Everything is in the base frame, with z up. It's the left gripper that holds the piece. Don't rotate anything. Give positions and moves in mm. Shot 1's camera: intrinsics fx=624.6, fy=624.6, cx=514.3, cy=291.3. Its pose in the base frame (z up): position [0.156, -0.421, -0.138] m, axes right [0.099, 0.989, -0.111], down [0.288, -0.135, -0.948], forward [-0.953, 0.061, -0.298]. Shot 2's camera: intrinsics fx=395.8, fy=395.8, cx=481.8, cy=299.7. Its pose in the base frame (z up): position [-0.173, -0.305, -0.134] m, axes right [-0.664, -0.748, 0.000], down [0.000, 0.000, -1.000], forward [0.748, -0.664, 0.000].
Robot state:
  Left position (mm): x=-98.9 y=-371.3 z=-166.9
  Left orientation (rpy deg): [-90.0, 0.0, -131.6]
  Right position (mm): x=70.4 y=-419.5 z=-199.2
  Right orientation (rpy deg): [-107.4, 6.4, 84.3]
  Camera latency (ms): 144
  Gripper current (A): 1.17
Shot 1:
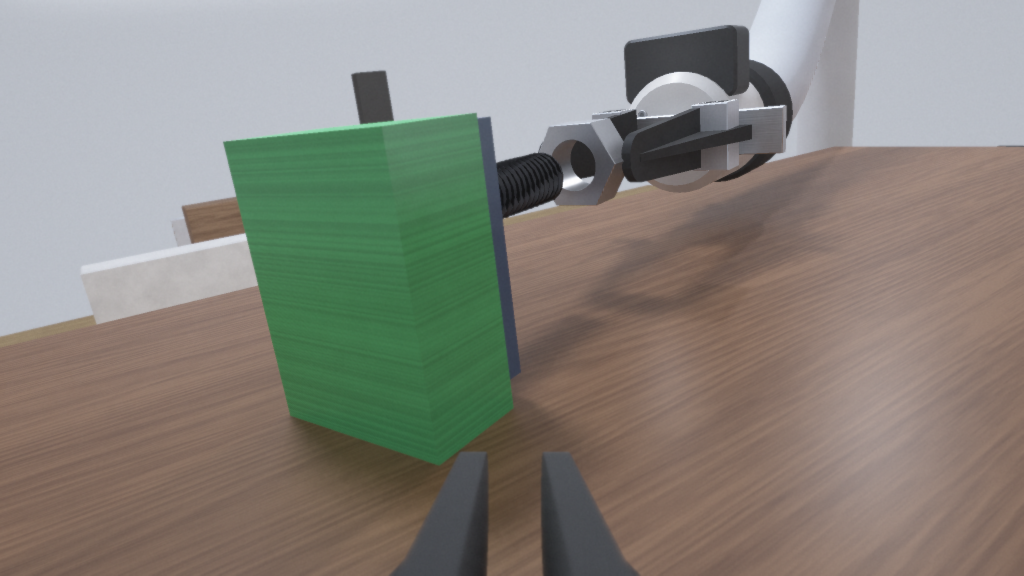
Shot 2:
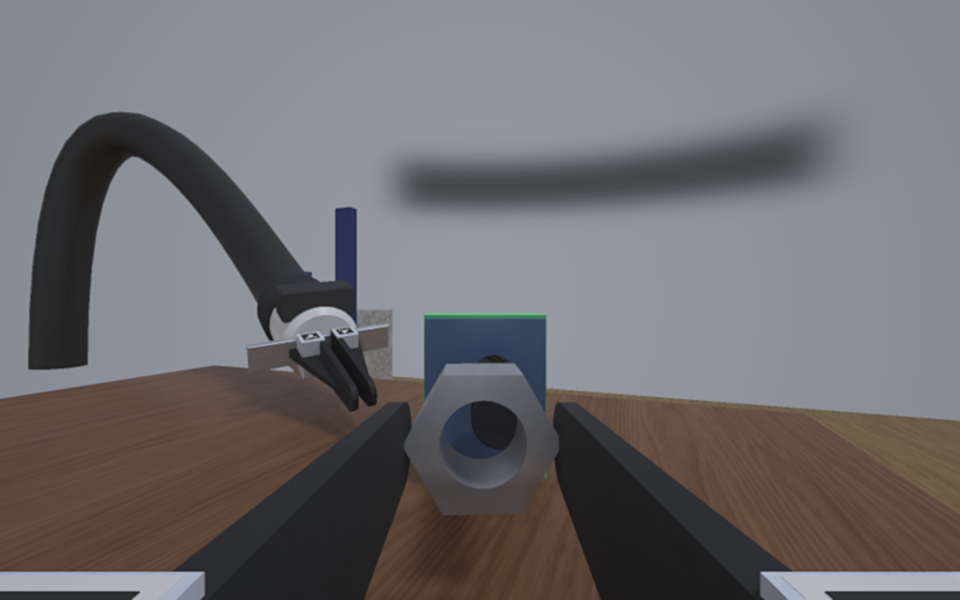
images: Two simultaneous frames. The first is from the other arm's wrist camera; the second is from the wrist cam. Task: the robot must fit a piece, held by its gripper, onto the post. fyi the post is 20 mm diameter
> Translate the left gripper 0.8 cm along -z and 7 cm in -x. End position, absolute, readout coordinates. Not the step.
x=-168.9 y=-371.3 z=-174.9
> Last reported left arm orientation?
[-90.0, 0.0, -131.6]
